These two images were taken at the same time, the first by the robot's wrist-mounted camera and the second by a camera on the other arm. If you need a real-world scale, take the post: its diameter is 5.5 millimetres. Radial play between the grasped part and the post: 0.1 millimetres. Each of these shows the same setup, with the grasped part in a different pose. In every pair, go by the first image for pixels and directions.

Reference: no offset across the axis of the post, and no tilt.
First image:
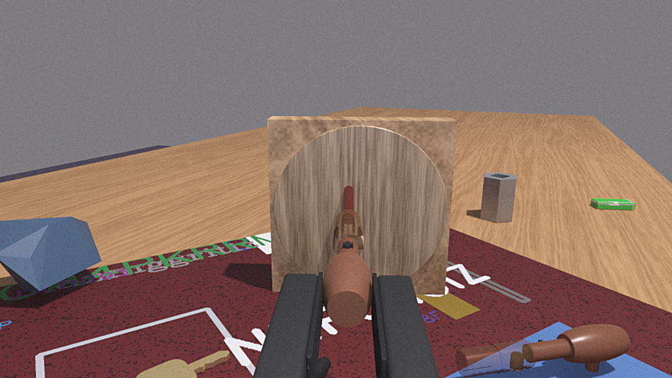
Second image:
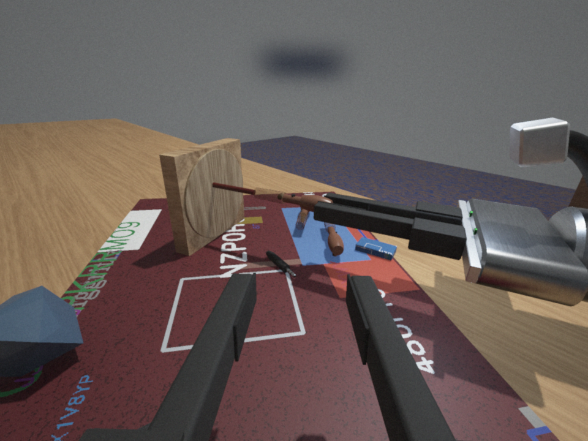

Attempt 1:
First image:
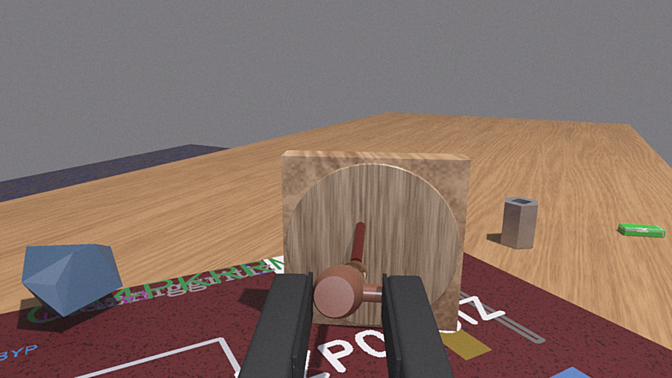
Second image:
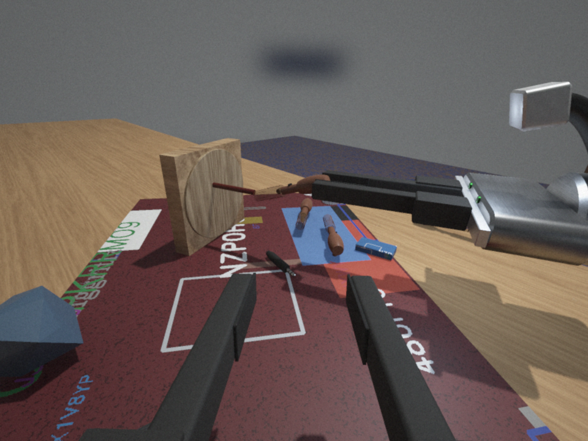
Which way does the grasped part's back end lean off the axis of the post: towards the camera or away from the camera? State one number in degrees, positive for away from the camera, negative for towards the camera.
-19.9
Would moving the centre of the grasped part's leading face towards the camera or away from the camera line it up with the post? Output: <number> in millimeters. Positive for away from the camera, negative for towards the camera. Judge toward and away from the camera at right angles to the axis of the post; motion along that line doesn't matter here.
-3.2
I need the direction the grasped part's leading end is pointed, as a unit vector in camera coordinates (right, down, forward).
[0.12, 0.09, 0.99]
